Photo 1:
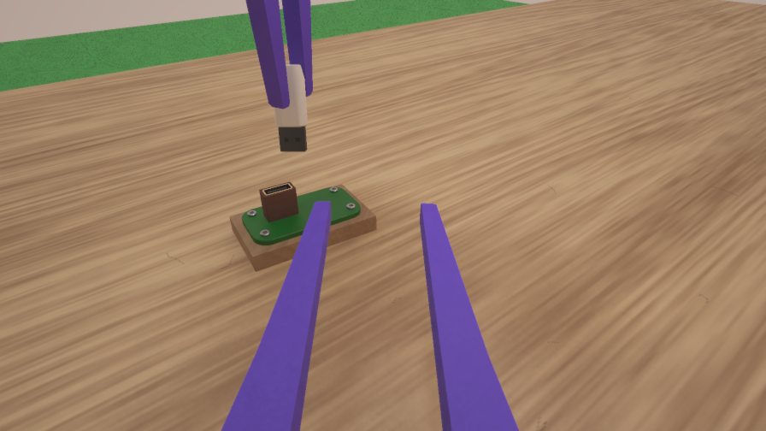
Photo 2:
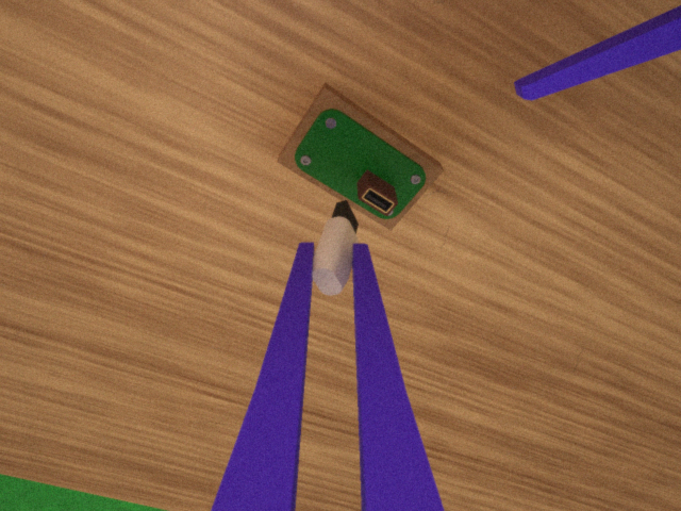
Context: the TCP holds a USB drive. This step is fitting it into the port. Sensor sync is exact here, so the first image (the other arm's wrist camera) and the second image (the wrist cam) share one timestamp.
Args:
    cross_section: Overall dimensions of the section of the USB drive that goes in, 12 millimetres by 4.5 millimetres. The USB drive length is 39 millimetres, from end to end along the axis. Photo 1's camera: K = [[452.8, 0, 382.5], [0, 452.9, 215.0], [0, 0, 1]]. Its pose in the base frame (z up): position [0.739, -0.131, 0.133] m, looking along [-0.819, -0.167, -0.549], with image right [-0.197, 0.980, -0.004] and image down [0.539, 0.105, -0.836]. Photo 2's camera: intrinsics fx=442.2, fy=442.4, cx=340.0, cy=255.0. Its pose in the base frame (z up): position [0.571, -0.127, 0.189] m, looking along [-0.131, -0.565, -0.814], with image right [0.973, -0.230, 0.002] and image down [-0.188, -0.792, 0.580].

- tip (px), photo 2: [347, 213]
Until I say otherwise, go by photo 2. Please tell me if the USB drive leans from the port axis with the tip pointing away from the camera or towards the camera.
towards
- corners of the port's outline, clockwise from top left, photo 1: [263, 190], [287, 183], [291, 187], [266, 194]
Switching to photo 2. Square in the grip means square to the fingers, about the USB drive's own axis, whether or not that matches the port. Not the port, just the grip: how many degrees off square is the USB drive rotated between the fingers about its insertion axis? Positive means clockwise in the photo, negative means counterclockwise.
-26°
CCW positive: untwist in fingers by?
-26°
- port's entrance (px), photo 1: [277, 189]
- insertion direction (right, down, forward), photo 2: [0.00, -0.58, 0.81]
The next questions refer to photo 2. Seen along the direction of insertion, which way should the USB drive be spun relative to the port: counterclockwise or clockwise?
It should be spun counterclockwise.
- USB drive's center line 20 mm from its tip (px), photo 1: [290, 107]
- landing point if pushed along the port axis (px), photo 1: [297, 178]
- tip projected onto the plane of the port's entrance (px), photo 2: [347, 195]
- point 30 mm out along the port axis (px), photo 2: [384, 240]
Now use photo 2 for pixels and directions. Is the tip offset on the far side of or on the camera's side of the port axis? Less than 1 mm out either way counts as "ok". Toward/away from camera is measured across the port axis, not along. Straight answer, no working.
camera's side
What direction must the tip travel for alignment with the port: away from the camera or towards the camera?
away
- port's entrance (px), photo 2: [378, 200]
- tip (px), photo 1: [293, 150]
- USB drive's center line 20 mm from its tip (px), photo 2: [337, 245]
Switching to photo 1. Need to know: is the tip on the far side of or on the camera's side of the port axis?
far side
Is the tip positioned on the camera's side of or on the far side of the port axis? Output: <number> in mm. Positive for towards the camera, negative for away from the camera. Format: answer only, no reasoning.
-9
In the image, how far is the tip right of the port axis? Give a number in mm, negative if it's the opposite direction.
10
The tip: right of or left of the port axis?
right
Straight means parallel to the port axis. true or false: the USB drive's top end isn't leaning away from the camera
false
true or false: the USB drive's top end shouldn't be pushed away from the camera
true
